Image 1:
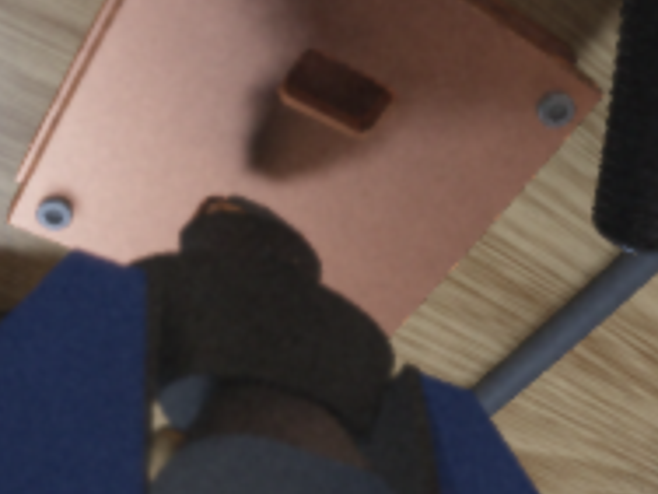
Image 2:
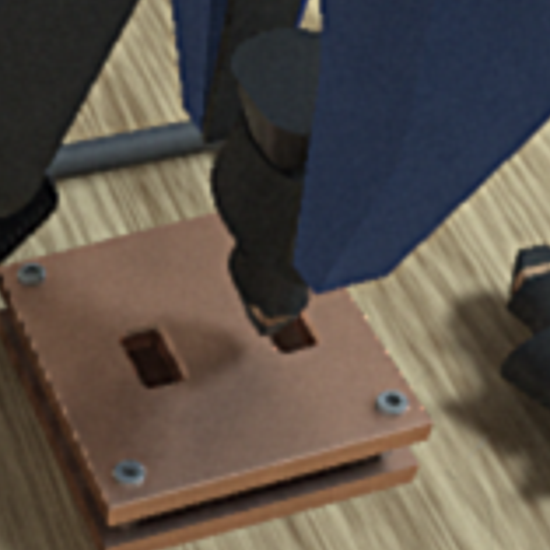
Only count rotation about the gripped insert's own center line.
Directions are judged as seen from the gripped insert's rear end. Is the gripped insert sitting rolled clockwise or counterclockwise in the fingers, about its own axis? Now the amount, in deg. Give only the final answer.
0°
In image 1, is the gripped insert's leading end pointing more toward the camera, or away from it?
Away
